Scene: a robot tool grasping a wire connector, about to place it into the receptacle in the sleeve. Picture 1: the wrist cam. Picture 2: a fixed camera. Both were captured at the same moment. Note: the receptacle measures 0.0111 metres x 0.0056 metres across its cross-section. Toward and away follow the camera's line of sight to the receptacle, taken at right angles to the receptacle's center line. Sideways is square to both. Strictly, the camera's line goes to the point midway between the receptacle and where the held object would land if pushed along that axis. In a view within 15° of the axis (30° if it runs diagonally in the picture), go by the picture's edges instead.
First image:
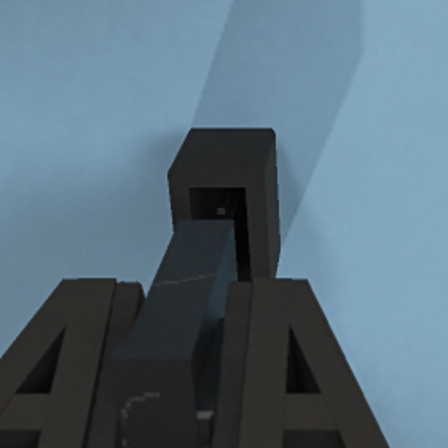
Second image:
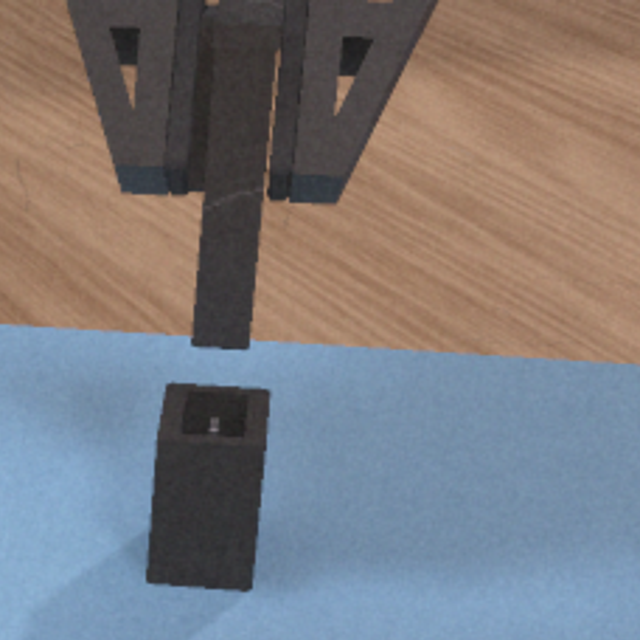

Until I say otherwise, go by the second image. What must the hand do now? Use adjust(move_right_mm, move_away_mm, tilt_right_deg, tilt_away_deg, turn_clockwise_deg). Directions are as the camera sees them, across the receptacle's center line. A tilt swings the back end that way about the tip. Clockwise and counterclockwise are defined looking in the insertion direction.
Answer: adjust(0.0, 0.0, 0, 0, 0)
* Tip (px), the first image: [211, 271]
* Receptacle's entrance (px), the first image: [221, 239]
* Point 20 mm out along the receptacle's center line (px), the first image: [192, 330]
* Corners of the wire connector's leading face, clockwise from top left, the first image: [179, 219], [233, 219], [241, 320], [190, 320]
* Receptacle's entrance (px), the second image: [214, 413]
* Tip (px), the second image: [222, 330]
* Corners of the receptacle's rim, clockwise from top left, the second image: [186, 390], [248, 394], [244, 437], [179, 433]
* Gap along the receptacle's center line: 0.78 cm
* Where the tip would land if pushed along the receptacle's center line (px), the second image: [214, 413]
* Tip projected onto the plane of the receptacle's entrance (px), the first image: [221, 239]
